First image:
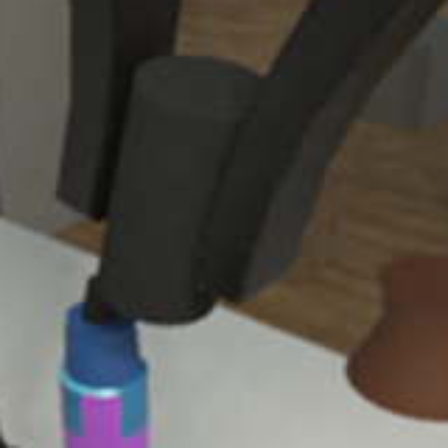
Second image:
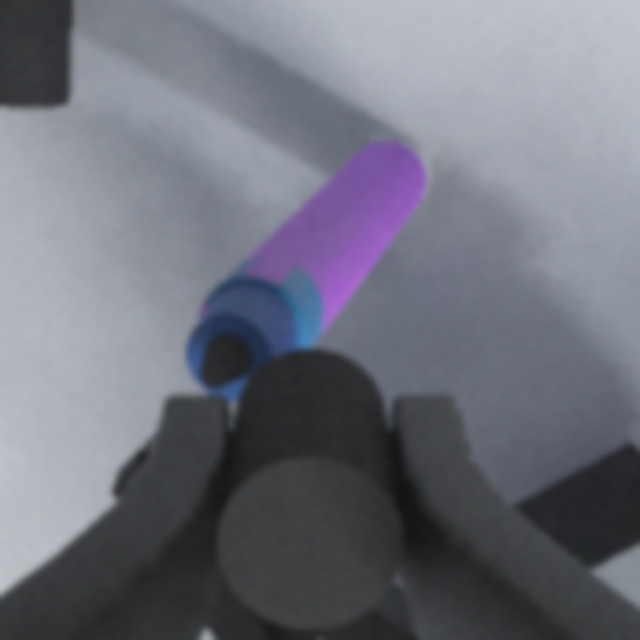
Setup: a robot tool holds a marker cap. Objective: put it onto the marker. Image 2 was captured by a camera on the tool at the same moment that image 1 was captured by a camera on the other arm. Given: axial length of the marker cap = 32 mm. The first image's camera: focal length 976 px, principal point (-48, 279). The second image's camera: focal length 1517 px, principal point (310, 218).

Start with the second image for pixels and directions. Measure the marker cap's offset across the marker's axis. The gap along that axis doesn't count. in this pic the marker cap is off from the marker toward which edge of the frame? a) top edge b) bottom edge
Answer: b
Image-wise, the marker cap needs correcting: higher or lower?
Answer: Higher
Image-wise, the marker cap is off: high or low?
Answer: Low
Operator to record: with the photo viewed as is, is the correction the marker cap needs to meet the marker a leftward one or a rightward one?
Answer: Leftward
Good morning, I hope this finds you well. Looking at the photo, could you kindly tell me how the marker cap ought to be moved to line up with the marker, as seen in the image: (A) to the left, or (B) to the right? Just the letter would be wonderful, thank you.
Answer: A
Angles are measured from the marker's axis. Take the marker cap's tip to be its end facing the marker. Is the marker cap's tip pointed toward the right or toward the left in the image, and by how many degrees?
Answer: Toward the left, 13.7°
